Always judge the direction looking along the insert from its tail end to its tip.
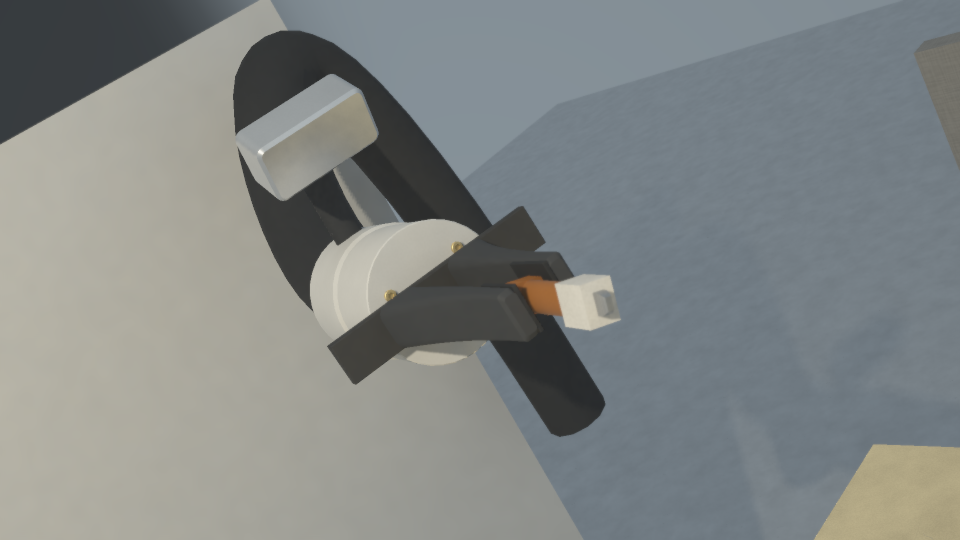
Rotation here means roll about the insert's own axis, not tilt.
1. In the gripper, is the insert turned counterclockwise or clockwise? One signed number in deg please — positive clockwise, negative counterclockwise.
-18
